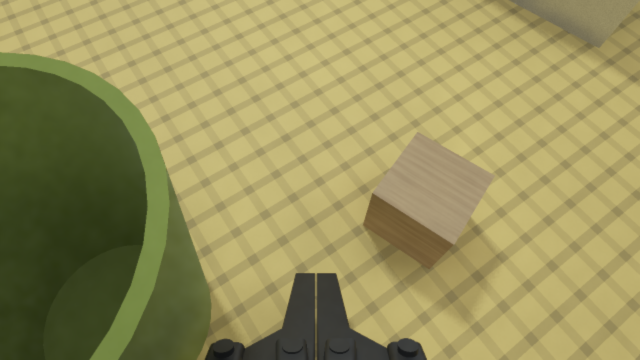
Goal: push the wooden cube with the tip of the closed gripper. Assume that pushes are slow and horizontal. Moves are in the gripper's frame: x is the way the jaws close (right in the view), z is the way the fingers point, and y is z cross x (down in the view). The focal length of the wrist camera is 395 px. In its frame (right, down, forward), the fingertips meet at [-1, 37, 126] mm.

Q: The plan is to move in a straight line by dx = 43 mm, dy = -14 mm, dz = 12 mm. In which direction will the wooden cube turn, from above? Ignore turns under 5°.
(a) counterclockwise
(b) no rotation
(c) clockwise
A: a

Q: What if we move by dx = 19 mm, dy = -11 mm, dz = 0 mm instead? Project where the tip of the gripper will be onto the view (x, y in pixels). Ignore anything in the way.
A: [376, 266]

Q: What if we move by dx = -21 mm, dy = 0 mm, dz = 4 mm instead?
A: [253, 289]
